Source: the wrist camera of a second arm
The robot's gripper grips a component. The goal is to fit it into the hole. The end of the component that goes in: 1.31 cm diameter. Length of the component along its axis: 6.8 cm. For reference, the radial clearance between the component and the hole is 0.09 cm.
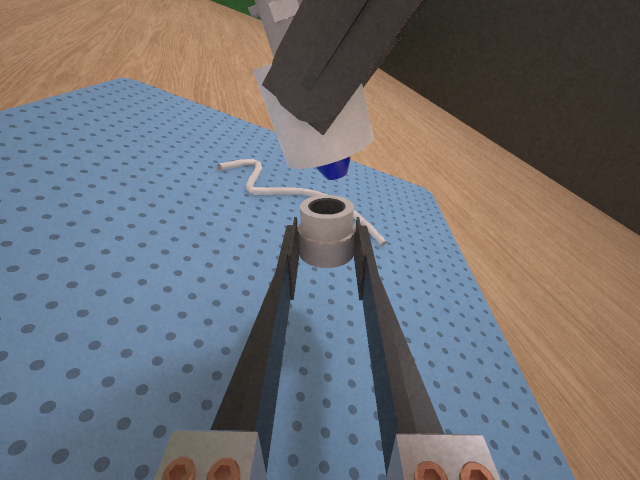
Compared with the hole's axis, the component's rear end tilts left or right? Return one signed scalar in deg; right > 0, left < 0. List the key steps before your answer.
Tip at (337, 175)
50 mm back along its center line: (291, 21)
If it were straight, that would be at (340, 11)
The difference has a component of 49.2 px left
At about 3.39 px/mm, that's 49.2 / 3.39 = 14.5 mm
Its rear end leans asin(14.5 / 50) = 17° that way, so its tip points right
So: -17
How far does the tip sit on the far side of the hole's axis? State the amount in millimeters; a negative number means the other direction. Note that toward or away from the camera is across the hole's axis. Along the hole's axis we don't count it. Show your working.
Tip at (337, 175), hole at (326, 205)
Gap along the axis ≈ 18.4 mm
Pushed straight in, it lands at (335, 218)
Its miss has a component of 12.8 px toward the camera
Scale that way ≈ 1.09 px/mm
Offset = 12.8 / 1.09 = 11.7 mm
So: -11.7
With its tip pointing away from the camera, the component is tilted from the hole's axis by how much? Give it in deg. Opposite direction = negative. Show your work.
If it were straight, the component would be seen about 69° from end-on
It's seen about 71° from end-on
Its rear end leans 71 - 69 = 2° away from the camera, so its tip points toward the camera
So: -2
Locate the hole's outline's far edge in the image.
(327, 198)
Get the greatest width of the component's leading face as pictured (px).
22 px
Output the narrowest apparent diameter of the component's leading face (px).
7 px
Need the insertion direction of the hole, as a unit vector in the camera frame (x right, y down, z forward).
[0.01, 0.85, 0.53]
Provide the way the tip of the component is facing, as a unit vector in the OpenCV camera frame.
[0.29, 0.82, 0.48]
